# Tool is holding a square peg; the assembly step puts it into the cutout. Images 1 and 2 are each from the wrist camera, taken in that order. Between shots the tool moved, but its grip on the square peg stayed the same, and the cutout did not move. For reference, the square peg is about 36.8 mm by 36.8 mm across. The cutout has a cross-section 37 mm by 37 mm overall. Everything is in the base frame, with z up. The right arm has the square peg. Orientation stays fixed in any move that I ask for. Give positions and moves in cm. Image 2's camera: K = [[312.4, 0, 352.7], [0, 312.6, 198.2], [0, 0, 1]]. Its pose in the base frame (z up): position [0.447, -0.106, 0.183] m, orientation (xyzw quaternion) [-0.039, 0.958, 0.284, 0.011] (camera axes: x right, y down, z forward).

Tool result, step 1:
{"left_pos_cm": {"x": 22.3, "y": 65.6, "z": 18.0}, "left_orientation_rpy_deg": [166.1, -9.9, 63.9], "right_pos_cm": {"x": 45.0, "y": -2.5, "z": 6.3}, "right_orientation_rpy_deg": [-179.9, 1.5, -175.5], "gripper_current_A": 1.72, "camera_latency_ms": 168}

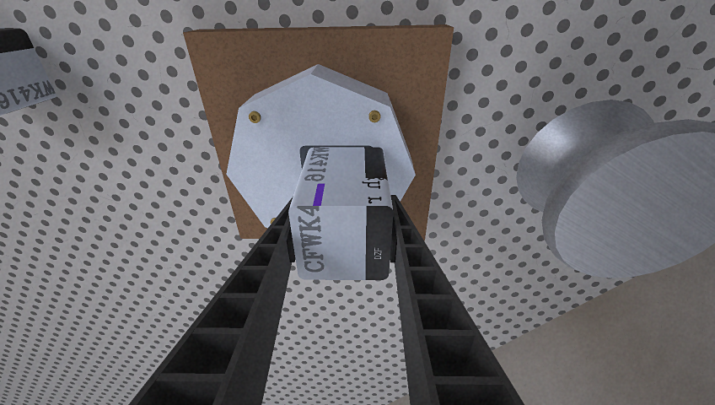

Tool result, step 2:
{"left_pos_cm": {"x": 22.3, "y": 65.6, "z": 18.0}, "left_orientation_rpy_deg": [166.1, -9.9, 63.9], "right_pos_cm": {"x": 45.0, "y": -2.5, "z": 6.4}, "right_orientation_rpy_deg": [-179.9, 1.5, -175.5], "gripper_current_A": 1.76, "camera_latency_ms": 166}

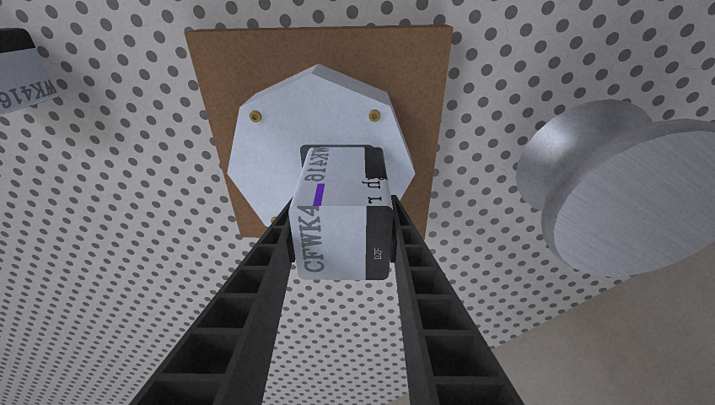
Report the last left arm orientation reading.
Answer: [166.1, -9.9, 63.9]
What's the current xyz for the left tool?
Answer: {"x": 22.3, "y": 65.6, "z": 18.0}
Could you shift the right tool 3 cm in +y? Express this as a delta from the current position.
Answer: {"x": 0.0, "y": 3.0, "z": 0.0}
